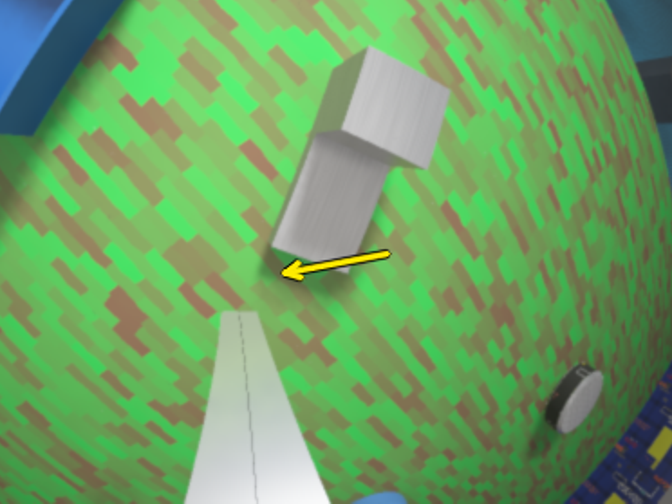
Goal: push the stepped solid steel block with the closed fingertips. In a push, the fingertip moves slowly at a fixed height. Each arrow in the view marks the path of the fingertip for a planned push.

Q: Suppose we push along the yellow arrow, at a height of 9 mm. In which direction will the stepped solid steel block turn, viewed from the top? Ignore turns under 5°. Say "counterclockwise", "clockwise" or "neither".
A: clockwise
